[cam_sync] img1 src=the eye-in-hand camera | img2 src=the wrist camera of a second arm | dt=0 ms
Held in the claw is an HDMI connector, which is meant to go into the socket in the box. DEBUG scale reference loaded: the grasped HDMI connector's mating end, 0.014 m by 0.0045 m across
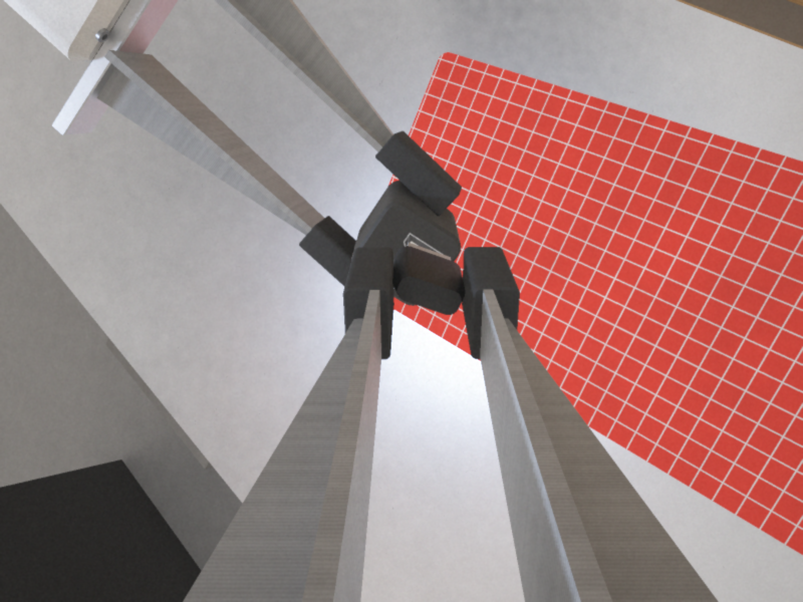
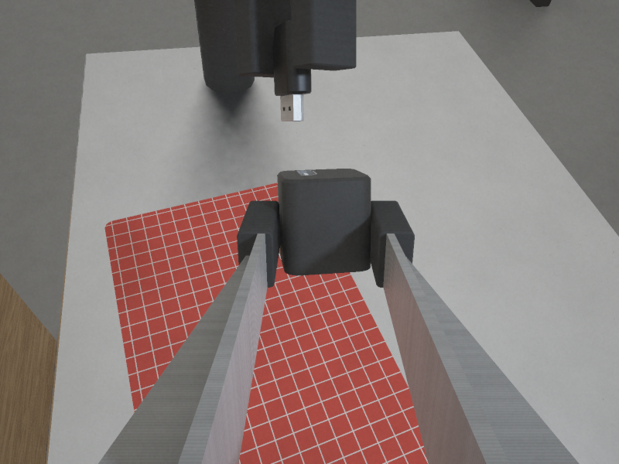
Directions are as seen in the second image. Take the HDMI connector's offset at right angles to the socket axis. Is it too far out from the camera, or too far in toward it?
Too far in toward the camera, 2.9 mm.
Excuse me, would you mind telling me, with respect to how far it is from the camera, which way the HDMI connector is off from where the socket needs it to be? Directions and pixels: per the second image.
Too near the camera
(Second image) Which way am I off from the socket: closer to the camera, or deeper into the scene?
Closer to the camera.
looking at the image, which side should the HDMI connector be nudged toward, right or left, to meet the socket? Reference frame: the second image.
right
